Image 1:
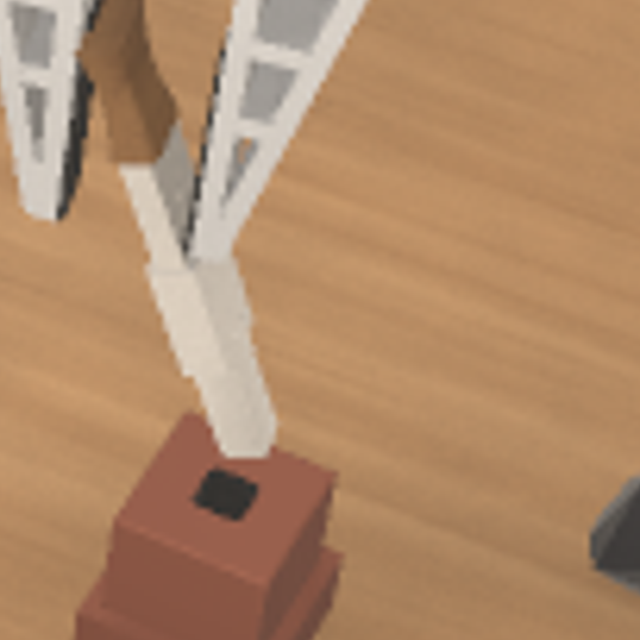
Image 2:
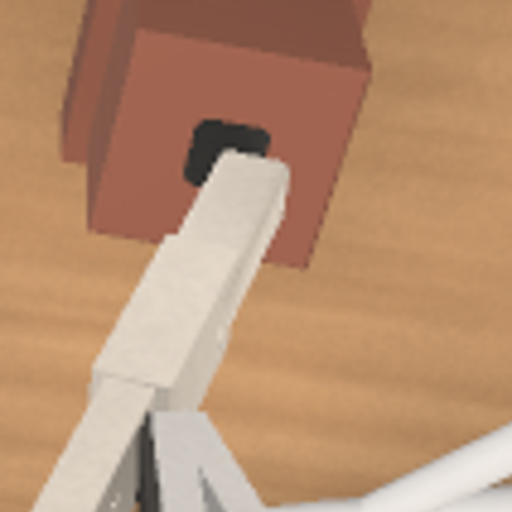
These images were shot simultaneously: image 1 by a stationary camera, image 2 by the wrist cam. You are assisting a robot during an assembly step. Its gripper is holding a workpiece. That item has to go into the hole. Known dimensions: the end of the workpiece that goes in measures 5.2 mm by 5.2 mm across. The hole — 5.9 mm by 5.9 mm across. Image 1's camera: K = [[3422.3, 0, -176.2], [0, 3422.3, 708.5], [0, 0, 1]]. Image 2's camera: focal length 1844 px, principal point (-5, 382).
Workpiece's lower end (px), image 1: (250, 439)
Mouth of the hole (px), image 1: (226, 494)
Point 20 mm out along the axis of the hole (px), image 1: (247, 367)
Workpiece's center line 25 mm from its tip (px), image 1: (193, 273)
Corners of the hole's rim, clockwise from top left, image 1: (212, 465), (263, 486), (239, 524), (188, 502)
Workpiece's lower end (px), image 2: (252, 184)
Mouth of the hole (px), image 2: (226, 156)
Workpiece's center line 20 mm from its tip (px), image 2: (171, 341)
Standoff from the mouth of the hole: 7.4 mm
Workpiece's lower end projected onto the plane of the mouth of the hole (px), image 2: (245, 137)
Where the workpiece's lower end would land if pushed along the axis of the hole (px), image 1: (242, 485)
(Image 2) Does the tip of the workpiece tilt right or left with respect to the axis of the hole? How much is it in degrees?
19° right
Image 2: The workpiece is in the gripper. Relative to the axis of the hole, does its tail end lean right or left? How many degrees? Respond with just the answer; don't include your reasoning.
19° left
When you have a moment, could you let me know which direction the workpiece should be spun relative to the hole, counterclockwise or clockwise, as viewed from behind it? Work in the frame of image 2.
Clockwise
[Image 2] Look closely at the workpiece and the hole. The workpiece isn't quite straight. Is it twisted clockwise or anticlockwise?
anticlockwise
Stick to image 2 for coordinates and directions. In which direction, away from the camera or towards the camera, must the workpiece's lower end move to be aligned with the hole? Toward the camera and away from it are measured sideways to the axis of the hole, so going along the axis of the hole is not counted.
Away
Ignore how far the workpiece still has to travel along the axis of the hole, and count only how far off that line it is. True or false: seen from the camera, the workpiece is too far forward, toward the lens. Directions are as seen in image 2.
True
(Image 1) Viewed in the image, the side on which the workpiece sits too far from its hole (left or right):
Right
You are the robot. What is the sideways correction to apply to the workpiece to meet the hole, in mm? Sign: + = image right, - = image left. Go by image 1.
-1.5 mm
